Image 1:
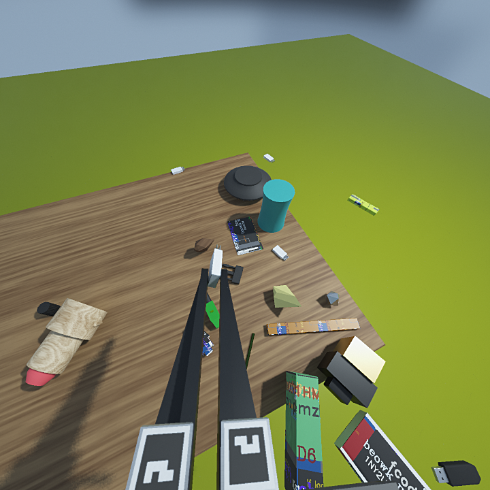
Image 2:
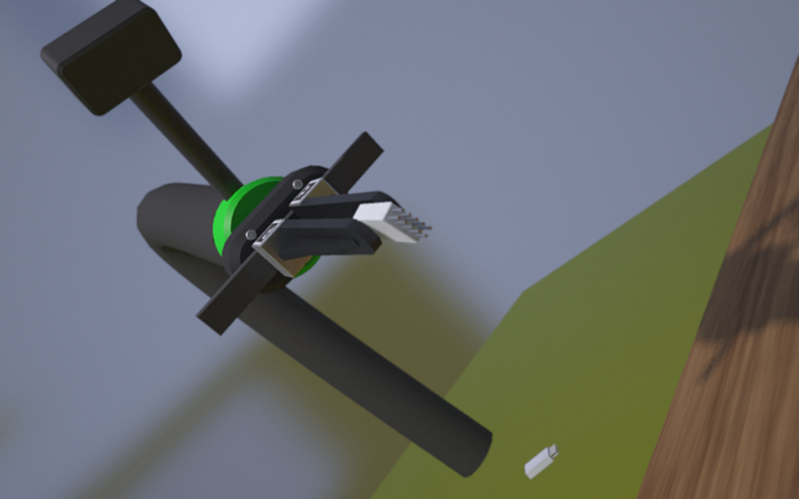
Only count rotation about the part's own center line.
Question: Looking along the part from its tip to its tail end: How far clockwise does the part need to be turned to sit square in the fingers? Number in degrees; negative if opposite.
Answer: 13
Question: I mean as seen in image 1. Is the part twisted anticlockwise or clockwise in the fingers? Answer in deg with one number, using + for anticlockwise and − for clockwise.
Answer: -13
